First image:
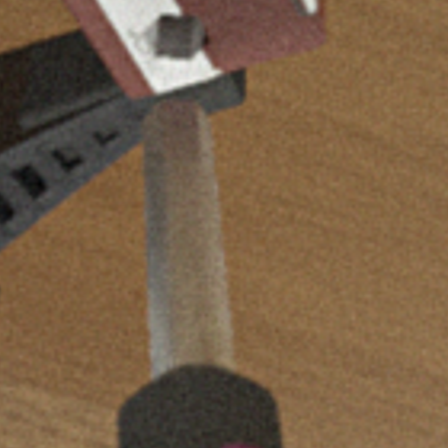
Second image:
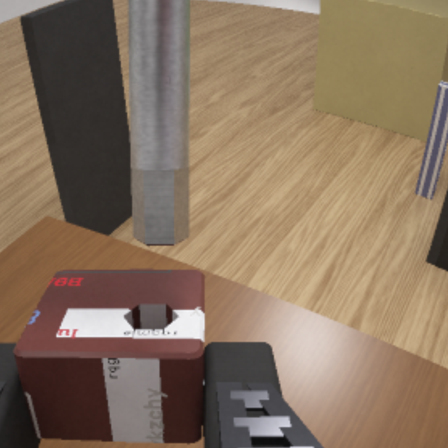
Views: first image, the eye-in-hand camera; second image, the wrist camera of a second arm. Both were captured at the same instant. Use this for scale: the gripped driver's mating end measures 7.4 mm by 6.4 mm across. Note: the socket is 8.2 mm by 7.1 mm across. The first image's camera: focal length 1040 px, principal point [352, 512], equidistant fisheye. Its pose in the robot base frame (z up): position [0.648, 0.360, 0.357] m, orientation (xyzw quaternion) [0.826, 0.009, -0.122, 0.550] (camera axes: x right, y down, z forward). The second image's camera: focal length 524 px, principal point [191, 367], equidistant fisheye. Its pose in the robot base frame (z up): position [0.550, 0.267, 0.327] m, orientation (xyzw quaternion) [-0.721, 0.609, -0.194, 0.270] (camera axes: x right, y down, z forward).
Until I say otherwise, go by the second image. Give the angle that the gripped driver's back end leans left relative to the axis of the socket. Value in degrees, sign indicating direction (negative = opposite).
-1
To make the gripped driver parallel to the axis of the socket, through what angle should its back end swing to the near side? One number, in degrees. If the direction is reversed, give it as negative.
6
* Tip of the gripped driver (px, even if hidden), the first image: [176, 119]
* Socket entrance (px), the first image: [175, 37]
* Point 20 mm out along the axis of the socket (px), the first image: [163, 163]
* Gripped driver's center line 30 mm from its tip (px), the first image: [191, 344]
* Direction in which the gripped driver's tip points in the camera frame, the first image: [-0.15, -0.89, 0.42]
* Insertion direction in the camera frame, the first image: [-0.04, -0.91, 0.40]
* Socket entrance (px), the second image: [150, 316]
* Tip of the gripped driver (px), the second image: [161, 239]
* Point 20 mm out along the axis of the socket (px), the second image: [144, 182]
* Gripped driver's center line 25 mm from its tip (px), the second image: [159, 49]
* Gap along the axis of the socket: 12 mm
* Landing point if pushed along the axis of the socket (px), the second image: [163, 316]
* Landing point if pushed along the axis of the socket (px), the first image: [182, 48]
